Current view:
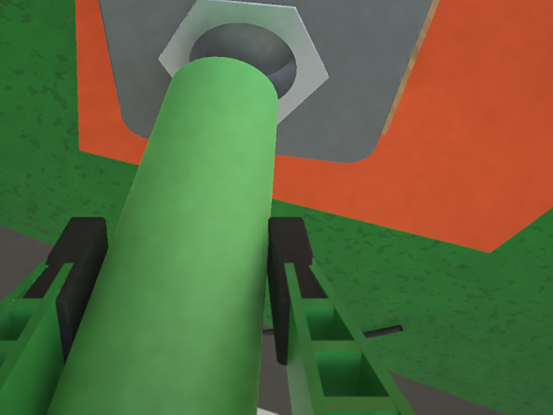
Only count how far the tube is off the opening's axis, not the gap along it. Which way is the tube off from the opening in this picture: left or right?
left
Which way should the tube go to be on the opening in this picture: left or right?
right
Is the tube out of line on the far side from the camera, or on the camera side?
On the far side from the camera, 7 mm.
